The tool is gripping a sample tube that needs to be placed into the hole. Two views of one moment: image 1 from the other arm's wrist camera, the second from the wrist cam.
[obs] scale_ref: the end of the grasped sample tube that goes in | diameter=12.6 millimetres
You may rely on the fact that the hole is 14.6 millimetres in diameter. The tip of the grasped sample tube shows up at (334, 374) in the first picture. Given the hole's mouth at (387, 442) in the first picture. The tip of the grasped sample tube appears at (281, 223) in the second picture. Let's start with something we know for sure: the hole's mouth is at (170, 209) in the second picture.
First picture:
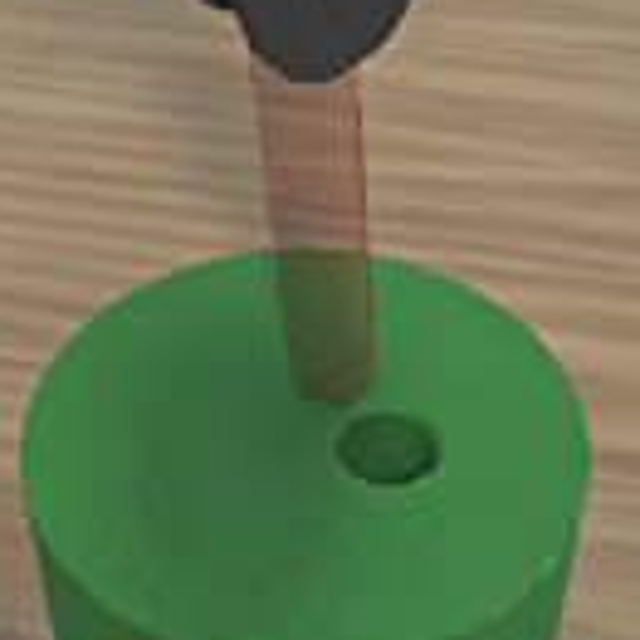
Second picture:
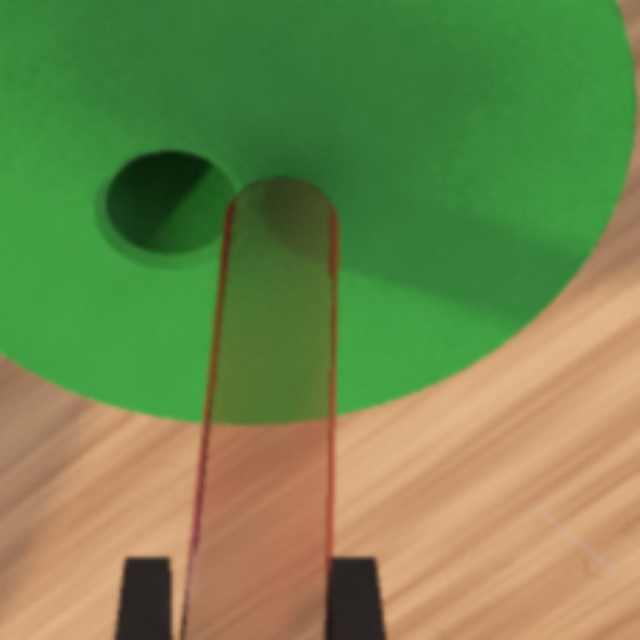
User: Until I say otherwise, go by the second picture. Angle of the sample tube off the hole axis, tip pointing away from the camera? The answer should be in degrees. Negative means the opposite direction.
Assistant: 8
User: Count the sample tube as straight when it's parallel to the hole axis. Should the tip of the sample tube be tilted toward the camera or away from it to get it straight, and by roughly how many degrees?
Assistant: Toward the camera, 8°
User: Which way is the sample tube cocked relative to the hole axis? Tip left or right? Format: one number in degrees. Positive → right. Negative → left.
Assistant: 4
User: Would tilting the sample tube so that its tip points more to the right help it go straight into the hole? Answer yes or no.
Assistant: no
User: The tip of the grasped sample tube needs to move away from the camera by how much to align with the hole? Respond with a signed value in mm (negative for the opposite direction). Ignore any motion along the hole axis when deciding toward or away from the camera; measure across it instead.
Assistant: 1.2
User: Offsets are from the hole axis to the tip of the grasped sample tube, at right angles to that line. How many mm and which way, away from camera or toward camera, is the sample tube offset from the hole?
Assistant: 1.2 mm toward the camera.
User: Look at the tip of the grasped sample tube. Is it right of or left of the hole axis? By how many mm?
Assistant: 12.1 mm right
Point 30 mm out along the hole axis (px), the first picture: (396, 288)
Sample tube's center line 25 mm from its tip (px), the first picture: (323, 261)
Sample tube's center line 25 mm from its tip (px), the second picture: (273, 349)
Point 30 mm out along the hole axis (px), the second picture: (169, 391)
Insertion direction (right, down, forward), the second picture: [-0.02, -0.57, 0.82]
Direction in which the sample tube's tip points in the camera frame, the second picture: [0.04, -0.46, 0.89]
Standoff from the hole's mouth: 4.5 mm
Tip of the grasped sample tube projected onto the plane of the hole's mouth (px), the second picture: (280, 198)
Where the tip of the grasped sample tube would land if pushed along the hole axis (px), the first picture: (333, 396)
